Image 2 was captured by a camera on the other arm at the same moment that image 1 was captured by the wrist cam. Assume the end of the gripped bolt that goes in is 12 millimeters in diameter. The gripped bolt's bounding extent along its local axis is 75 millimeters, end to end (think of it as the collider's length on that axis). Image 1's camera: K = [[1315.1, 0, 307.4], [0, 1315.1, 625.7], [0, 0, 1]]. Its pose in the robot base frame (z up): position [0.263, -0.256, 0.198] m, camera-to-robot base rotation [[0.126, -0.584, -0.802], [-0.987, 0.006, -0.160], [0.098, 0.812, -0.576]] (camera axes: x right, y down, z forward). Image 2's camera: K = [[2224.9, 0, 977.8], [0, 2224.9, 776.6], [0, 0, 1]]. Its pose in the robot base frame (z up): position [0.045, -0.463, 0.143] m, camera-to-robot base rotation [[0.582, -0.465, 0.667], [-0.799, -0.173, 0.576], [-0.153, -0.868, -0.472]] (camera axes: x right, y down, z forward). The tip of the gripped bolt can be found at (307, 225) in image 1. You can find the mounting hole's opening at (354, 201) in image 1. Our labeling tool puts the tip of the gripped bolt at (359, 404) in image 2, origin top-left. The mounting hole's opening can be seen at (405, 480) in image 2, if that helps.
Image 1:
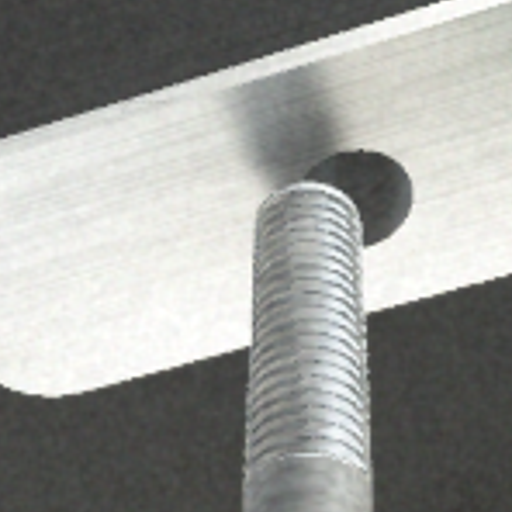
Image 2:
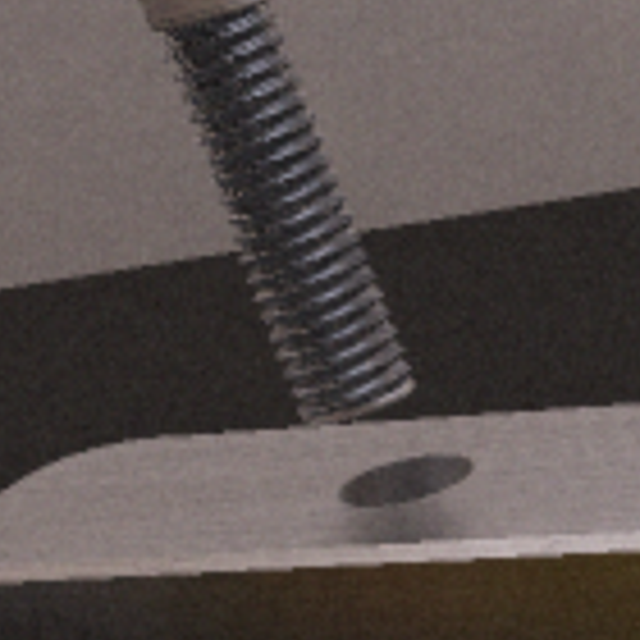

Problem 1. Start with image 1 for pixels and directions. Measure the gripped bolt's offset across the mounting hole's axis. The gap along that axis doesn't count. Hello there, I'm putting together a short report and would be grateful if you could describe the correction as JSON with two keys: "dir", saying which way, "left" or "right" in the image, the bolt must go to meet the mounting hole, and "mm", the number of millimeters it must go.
{"dir": "right", "mm": 5.5}

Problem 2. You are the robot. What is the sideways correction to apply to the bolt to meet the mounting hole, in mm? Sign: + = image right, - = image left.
+5.5 mm
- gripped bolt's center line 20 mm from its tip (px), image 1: (307, 353)
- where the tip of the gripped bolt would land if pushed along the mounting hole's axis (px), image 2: (378, 467)
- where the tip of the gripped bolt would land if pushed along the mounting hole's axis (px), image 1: (301, 186)
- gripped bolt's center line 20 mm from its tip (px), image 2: (285, 207)

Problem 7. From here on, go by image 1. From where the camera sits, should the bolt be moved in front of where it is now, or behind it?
behind

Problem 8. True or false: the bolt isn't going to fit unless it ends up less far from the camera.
False
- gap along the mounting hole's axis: 6.8 mm
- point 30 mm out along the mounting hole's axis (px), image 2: (317, 179)
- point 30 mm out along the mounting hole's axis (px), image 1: (389, 388)

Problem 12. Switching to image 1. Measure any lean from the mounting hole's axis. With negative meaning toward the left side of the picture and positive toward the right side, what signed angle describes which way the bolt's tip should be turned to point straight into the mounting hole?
-6°
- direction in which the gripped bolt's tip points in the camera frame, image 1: [0.00, -0.82, 0.58]
